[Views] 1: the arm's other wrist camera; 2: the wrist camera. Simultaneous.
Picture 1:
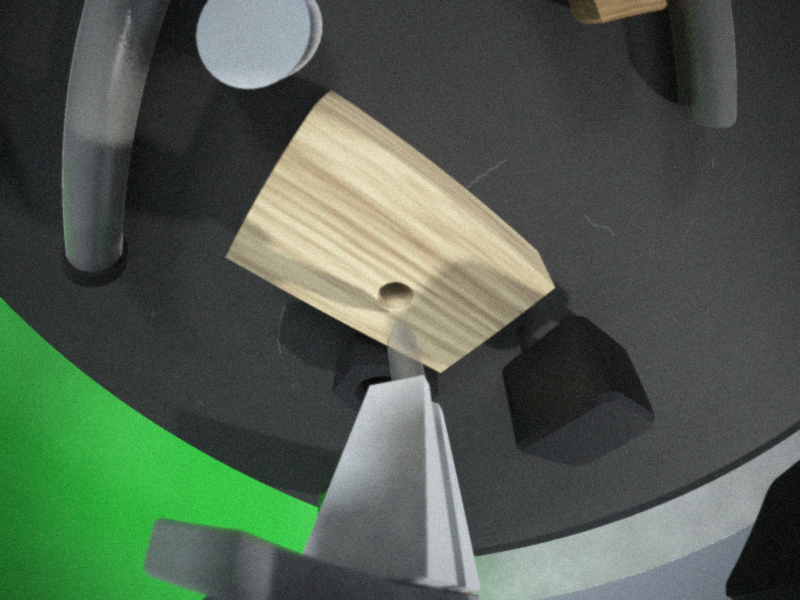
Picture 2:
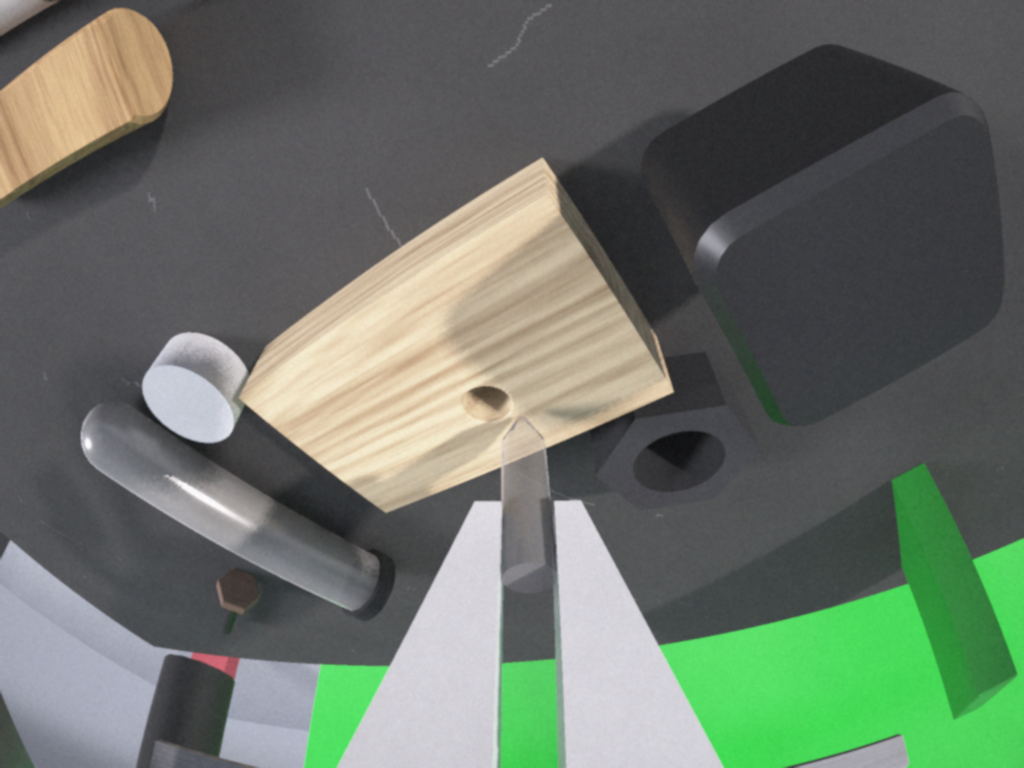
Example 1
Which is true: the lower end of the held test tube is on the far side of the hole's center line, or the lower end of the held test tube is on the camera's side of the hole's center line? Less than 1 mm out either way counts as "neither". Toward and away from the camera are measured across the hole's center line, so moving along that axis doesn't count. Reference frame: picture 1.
far side
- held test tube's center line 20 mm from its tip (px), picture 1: (407, 372)
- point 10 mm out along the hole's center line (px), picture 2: (484, 438)
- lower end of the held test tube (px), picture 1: (399, 322)
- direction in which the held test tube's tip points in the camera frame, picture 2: [-0.02, -0.57, 0.82]
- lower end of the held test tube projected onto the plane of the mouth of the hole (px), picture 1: (399, 315)
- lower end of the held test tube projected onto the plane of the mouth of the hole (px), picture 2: (521, 409)
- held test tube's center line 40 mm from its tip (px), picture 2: (529, 570)
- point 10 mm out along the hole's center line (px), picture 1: (394, 319)
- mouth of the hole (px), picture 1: (395, 296)
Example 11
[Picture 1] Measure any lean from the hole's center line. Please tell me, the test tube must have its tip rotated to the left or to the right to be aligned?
To the right.
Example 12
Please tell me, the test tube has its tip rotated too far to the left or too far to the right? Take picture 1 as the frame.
Too far to the left.
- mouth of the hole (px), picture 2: (486, 405)
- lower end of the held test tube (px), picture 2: (521, 419)
